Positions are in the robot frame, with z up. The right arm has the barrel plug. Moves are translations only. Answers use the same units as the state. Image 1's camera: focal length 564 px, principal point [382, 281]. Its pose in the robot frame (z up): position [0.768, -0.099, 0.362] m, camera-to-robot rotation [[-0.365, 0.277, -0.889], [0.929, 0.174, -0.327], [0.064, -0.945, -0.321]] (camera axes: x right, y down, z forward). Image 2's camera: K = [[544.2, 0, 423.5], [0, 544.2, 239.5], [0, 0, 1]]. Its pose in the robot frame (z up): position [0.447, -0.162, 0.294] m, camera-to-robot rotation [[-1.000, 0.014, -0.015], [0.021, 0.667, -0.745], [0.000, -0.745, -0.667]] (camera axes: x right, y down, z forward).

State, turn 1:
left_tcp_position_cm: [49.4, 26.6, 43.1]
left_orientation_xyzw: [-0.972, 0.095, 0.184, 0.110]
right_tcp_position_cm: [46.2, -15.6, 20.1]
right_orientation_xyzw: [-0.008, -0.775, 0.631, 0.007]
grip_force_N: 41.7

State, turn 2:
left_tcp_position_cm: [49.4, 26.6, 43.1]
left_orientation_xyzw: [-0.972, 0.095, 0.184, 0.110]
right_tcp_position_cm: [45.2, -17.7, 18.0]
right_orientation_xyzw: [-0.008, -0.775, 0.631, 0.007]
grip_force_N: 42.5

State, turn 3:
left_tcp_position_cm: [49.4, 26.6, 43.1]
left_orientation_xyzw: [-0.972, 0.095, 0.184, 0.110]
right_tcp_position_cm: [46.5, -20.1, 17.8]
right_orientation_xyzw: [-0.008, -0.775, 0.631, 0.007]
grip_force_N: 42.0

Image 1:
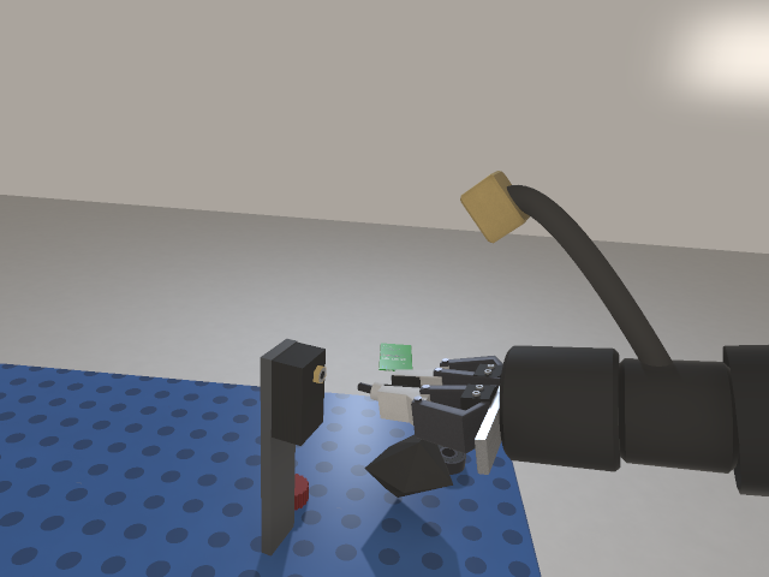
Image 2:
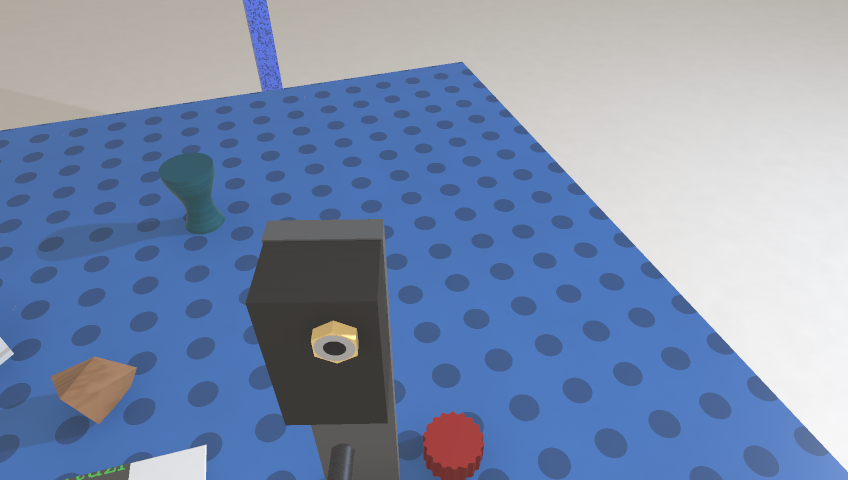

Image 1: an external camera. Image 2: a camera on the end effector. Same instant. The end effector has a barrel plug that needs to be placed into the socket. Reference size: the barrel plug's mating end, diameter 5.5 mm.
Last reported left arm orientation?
[-0.972, 0.095, 0.184, 0.110]
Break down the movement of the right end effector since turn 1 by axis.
[0.3, -4.5, -2.3]
